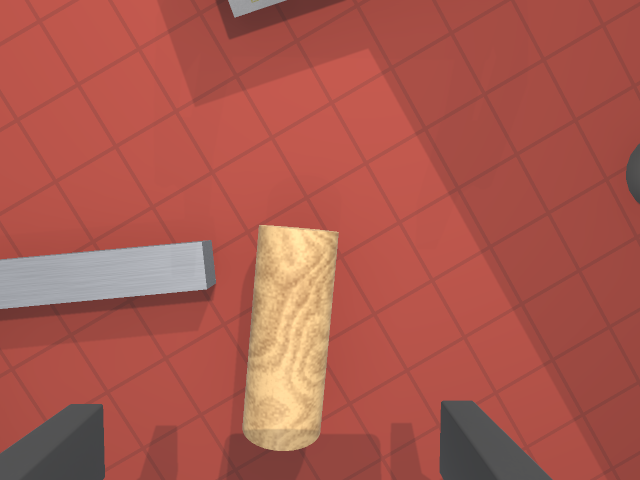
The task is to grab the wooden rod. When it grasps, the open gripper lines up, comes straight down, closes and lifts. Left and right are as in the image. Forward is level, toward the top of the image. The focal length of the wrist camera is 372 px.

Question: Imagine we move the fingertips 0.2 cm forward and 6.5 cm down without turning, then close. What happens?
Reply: It's held firmly, and lifts cleanly.
